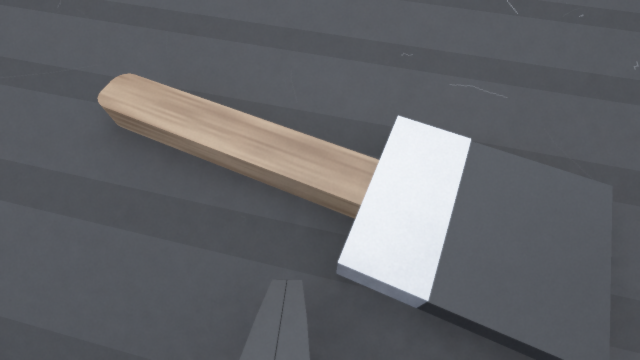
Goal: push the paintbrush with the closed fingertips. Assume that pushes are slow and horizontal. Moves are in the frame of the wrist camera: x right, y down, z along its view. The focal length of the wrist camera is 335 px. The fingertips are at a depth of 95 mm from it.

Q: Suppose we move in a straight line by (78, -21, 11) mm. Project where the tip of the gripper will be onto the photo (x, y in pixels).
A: (539, 214)

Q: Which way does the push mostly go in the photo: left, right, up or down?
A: right

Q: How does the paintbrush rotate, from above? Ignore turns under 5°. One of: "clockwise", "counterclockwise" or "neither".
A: counterclockwise
